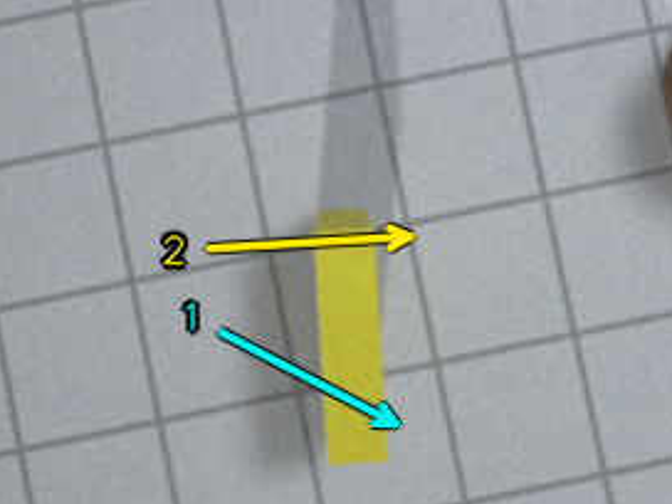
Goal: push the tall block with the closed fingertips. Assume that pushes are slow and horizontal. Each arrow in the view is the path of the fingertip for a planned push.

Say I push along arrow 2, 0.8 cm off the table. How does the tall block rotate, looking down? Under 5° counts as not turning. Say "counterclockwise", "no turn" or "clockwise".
clockwise
